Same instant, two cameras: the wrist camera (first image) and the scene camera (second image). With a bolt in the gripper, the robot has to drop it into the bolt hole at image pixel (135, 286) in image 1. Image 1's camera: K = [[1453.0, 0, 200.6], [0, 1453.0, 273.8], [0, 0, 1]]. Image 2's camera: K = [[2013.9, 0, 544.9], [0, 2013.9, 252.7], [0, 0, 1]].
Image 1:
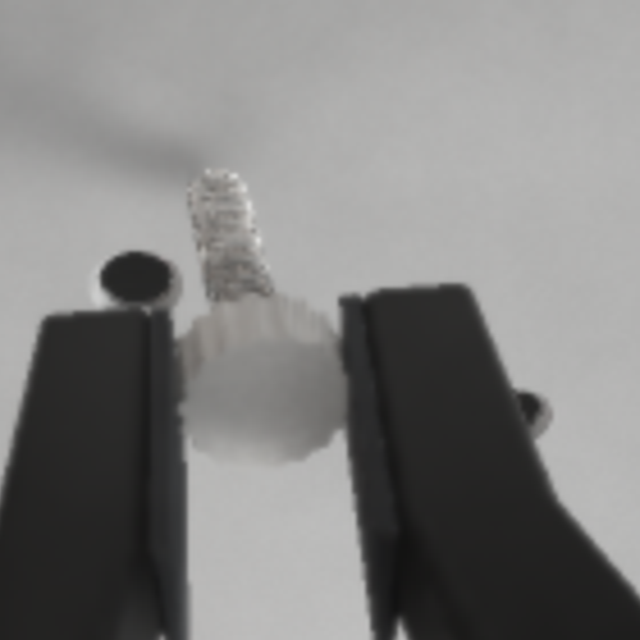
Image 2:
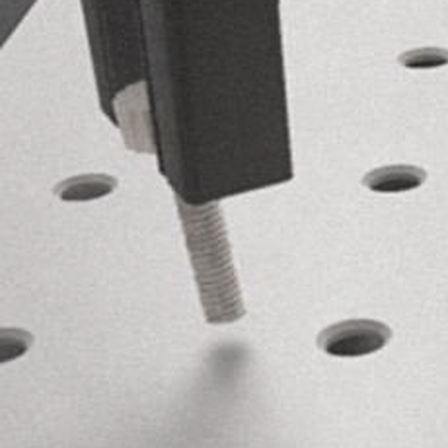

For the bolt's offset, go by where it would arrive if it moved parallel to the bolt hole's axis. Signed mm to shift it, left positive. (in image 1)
7 mm

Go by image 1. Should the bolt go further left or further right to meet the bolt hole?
left

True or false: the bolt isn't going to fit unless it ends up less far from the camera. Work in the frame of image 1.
False

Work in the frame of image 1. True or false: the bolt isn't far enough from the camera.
True

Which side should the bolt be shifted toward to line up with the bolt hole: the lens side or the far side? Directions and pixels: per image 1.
the far side

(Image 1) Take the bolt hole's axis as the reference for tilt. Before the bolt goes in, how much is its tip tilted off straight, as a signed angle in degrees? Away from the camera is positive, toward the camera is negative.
+4°

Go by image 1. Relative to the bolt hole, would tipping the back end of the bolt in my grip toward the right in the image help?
No
